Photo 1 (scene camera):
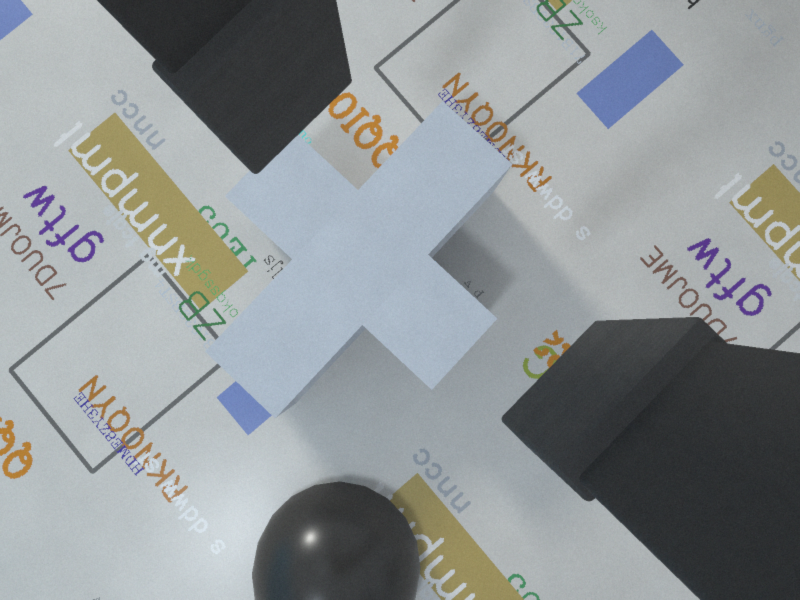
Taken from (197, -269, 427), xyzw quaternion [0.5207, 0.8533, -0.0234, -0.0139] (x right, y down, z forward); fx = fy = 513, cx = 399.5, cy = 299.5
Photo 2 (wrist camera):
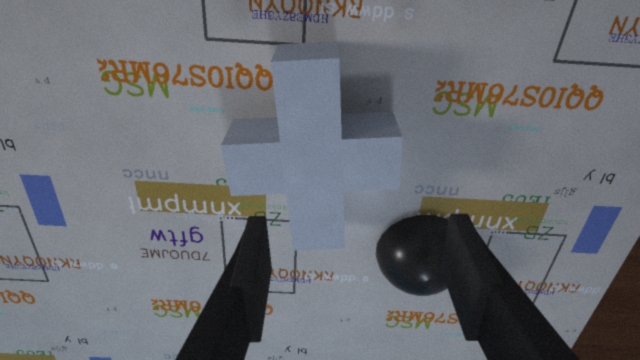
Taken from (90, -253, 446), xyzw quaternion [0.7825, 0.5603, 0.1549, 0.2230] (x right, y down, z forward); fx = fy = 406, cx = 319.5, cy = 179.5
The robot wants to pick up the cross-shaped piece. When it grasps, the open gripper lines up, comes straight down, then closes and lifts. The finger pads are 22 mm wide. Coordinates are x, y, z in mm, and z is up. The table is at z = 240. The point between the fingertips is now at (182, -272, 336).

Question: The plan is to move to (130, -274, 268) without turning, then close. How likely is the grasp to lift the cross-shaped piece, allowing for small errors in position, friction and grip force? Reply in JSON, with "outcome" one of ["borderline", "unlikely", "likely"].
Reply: {"outcome": "likely"}

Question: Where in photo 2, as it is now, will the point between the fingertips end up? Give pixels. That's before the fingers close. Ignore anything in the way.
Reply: (306, 52)

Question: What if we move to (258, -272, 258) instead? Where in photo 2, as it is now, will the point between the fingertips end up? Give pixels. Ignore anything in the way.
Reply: (383, 251)

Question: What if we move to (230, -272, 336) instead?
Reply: (389, 329)

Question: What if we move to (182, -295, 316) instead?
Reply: (297, 224)

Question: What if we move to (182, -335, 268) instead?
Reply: (230, 186)
